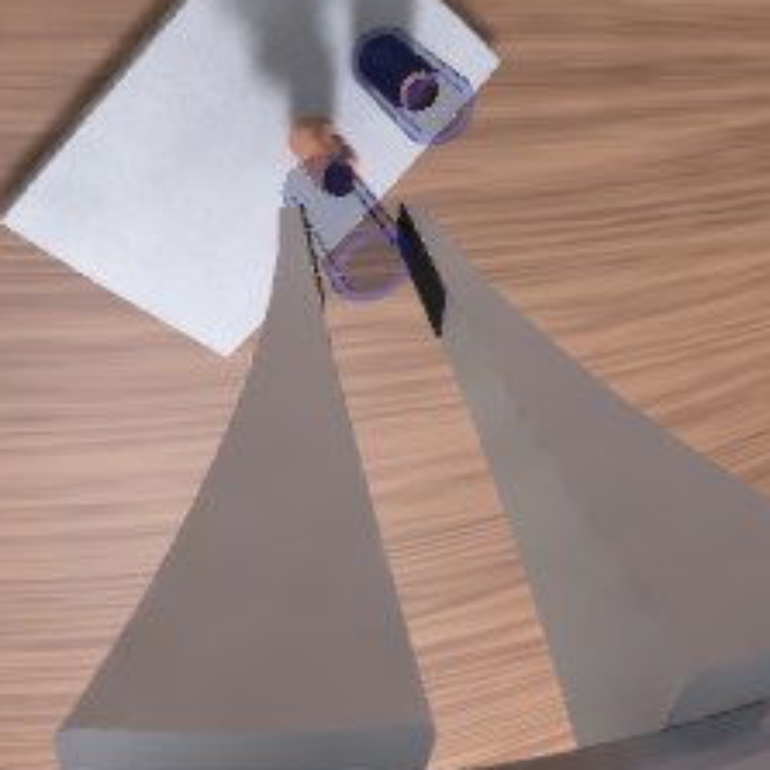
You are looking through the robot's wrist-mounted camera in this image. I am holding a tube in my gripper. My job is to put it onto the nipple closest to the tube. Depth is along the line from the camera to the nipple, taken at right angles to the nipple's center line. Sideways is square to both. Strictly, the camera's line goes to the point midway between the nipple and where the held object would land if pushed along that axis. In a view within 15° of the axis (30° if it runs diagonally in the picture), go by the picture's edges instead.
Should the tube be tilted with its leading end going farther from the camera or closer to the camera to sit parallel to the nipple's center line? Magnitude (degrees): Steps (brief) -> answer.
Leading end at [318, 186]
20 mm back along its center line: [356, 241]
If it were straight, that would be at [354, 238]
The difference has a component of 4.1 px farther from the camera
At about 4.32 px/mm, that's 4.1 / 4.32 = 0.9 mm
Its rear end leans asin(0.9 / 20) = 3° that way, so its leading end points closer to the camera
So: Farther, 3°
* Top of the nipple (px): [342, 177]
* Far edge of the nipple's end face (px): [352, 191]
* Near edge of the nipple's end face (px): [332, 163]
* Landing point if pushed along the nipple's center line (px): [318, 185]
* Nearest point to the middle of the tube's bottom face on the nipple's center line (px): [343, 179]
